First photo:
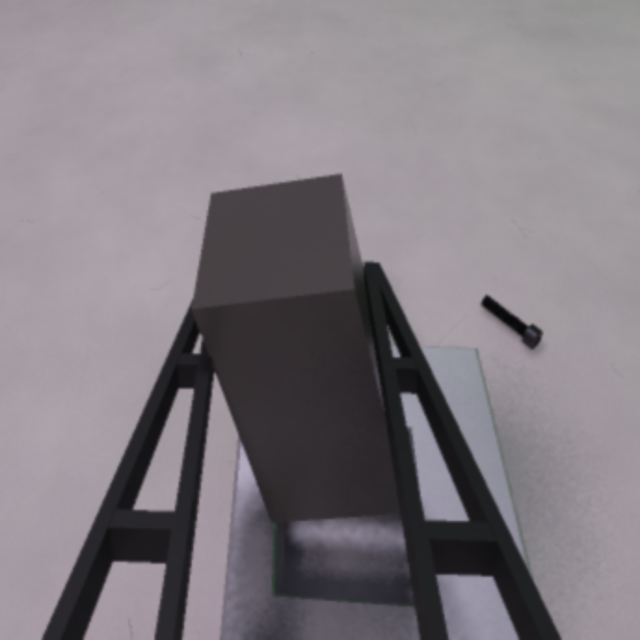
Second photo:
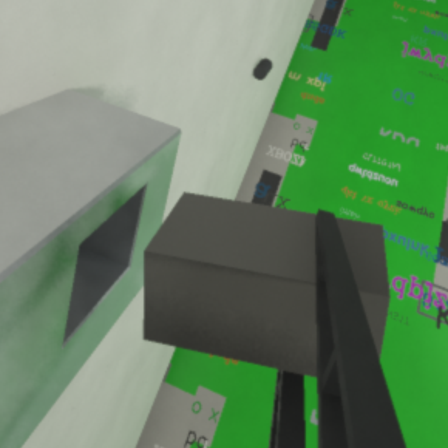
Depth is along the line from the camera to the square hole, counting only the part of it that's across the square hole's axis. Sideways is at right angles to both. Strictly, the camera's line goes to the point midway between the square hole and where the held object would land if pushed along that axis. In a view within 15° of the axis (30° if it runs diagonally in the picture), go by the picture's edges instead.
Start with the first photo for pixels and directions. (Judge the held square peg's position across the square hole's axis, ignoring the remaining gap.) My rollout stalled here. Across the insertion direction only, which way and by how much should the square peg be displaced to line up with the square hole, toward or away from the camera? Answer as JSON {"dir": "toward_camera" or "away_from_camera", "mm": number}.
{"dir": "toward_camera", "mm": 4.7}
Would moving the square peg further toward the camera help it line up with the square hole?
Yes
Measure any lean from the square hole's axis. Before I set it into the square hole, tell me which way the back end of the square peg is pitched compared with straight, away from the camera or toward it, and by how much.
Away from the camera by 4°
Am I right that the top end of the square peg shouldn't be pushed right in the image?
No
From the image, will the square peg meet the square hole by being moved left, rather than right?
No
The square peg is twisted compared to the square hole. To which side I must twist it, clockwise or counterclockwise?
Clockwise
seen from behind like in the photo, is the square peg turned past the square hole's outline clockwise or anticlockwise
anticlockwise
